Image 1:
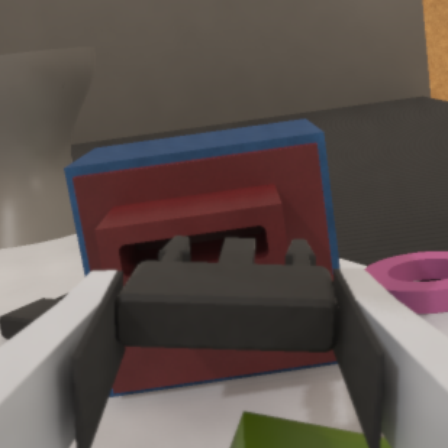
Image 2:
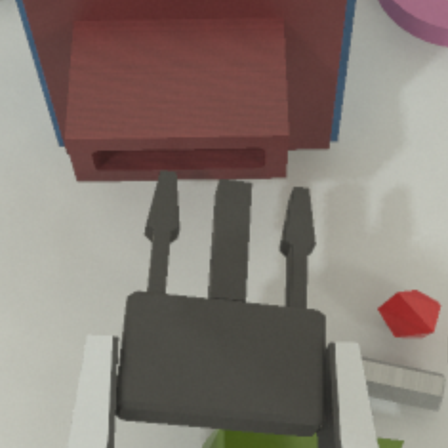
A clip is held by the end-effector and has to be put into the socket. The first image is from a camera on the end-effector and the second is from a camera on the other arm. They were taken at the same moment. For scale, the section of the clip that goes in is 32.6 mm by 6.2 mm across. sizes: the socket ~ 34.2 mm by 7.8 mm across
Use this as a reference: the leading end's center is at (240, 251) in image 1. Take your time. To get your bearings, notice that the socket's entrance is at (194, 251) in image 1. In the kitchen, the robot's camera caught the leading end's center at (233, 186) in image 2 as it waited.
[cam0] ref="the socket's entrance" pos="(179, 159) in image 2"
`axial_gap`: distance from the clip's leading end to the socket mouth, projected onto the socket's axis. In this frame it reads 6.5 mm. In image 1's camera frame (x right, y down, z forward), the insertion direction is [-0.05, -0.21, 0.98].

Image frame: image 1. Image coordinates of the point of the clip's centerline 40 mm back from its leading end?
(228, 310)

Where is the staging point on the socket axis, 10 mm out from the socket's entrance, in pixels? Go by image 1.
(192, 262)

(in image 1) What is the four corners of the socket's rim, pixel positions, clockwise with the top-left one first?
(117, 245), (265, 224), (269, 257), (123, 278)

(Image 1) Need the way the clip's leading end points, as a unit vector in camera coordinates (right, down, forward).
[0.02, -0.22, 0.98]

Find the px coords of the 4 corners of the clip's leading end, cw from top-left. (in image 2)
(160, 170), (310, 188), (303, 202), (157, 185)

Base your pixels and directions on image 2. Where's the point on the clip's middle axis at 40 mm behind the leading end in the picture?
(221, 383)

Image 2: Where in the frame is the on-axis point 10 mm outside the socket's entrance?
(179, 204)

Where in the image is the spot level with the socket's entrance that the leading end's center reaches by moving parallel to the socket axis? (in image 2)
(233, 158)

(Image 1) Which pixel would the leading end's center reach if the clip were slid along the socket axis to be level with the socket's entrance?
(239, 244)

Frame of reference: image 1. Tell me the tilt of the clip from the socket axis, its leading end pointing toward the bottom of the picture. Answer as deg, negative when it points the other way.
-1

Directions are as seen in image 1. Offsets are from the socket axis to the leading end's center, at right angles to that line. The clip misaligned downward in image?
No

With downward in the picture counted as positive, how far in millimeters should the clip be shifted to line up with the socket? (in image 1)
+1.6 mm

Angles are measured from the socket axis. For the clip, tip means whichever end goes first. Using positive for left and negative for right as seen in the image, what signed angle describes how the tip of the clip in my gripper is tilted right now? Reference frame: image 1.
-4°

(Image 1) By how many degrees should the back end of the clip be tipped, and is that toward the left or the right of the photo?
4°, toward the right.

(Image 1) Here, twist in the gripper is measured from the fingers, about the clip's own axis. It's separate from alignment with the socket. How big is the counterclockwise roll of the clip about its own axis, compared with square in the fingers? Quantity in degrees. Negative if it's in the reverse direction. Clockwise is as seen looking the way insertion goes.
-1

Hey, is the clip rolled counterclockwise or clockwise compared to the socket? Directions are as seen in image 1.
Clockwise

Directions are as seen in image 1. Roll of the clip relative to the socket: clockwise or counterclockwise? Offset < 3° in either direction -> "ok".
Clockwise

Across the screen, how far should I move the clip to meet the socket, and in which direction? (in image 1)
10.5 mm to the left

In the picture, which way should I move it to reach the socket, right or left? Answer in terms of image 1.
left
